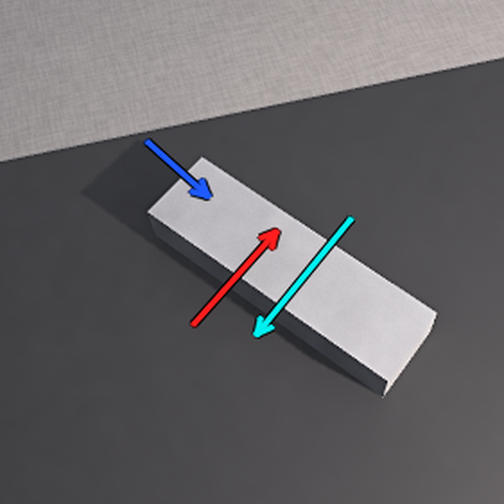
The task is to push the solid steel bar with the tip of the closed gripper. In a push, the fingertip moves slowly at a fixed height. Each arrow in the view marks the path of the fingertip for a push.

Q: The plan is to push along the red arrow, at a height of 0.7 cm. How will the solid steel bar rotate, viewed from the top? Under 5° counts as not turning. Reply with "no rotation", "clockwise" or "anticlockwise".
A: clockwise
